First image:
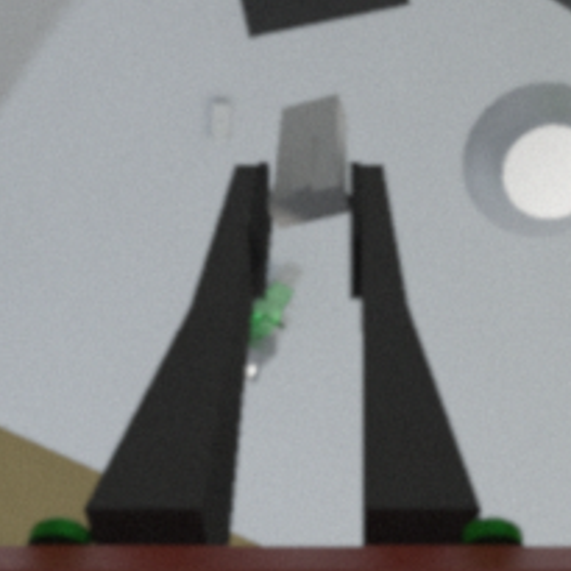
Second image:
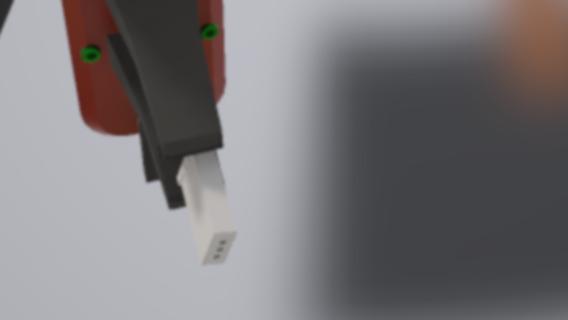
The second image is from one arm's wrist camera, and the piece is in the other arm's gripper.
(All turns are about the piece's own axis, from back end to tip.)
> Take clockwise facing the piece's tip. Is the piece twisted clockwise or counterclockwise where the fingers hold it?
Clockwise
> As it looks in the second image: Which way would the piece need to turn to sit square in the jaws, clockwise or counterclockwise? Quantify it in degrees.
Counterclockwise, 17.6 degrees
